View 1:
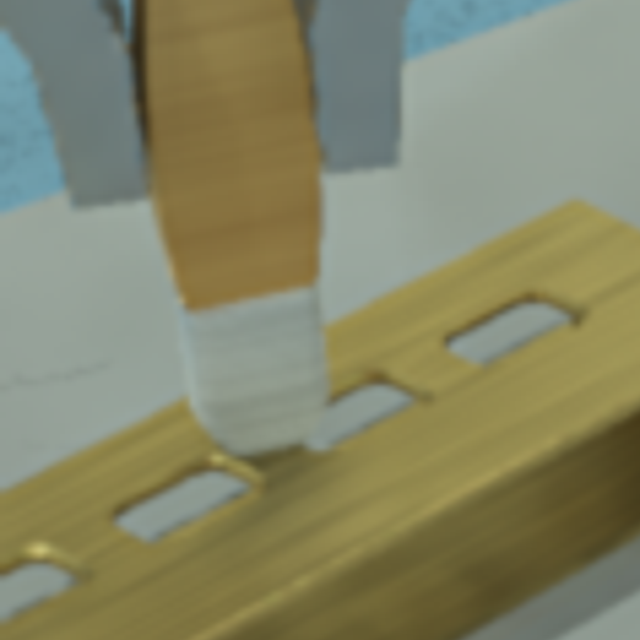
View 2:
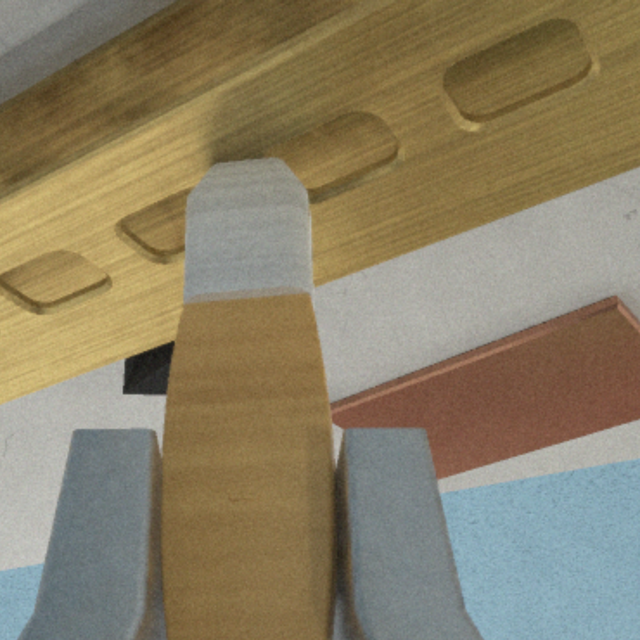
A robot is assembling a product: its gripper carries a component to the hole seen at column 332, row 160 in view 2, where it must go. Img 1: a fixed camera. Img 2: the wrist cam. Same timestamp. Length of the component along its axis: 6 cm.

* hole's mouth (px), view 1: [354, 409]
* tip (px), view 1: [264, 434]
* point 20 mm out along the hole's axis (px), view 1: [335, 247]
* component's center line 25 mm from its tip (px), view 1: [239, 231]
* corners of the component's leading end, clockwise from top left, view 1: [215, 430], [300, 410], [314, 439], [228, 459]
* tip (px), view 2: [249, 177]
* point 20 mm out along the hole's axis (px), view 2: [339, 307]
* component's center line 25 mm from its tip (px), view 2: [250, 365]
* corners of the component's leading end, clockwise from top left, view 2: [206, 164], [284, 156], [290, 191], [216, 198]
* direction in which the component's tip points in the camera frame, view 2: [-0.01, -0.90, 0.44]
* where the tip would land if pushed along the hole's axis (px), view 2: [249, 176]
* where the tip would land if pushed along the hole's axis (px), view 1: [265, 436]
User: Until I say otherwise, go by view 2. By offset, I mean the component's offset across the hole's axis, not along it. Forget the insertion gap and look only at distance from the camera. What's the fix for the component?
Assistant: Move it toward the camera.
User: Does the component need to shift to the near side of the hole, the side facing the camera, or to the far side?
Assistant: near
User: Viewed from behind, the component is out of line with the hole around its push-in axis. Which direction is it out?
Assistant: Clockwise
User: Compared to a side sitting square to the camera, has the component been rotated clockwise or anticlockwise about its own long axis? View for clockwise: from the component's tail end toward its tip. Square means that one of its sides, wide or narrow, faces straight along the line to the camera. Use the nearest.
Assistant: anticlockwise
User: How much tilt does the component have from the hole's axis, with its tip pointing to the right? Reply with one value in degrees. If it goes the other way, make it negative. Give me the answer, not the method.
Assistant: -0.1
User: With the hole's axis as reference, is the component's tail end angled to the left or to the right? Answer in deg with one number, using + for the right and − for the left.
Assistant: 0.1
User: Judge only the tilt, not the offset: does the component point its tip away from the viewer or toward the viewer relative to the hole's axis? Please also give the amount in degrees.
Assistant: 0.7 degrees toward
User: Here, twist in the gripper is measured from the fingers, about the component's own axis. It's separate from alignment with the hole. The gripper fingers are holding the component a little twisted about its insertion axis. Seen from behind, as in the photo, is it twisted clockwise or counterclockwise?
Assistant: Counterclockwise
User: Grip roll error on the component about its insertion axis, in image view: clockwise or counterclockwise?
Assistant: counterclockwise
